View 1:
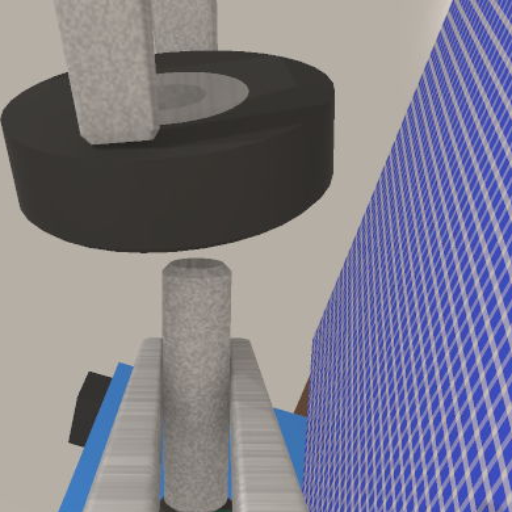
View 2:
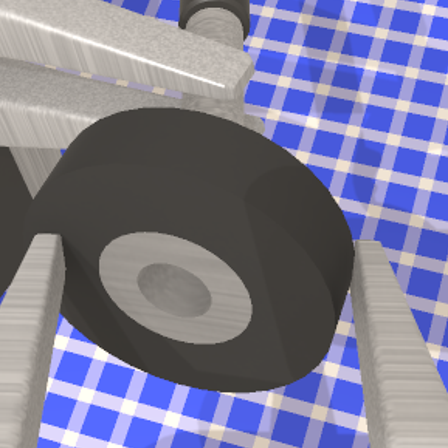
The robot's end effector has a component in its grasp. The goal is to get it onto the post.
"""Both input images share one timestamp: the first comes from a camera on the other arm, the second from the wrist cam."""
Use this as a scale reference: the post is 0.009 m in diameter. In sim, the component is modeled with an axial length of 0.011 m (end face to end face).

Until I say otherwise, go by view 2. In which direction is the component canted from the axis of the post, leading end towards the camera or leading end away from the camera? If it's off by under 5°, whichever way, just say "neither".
neither

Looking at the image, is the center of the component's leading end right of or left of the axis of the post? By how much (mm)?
1 mm left

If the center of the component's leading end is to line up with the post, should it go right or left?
right
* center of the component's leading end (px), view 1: x=175, y=181
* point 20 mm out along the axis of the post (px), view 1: x=197, y=100

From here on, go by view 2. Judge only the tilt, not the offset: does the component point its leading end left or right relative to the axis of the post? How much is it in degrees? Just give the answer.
18° right

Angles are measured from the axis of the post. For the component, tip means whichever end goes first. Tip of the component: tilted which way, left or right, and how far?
18° to the right
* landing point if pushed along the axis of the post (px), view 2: x=205, y=171
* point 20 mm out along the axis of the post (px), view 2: x=209, y=303
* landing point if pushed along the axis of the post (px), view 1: x=175, y=263
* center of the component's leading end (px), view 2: x=203, y=229
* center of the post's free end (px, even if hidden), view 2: x=211, y=185
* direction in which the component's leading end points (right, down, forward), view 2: [0.31, -0.71, 0.63]

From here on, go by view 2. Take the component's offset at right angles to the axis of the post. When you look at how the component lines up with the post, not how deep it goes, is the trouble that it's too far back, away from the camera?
No

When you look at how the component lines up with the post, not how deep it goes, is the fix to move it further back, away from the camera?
Yes
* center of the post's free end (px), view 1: x=196, y=263
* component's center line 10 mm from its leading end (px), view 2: x=175, y=287
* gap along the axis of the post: 10 mm

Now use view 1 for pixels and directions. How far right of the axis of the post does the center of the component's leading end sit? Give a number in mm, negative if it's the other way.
-3

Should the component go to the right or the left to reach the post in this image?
The right
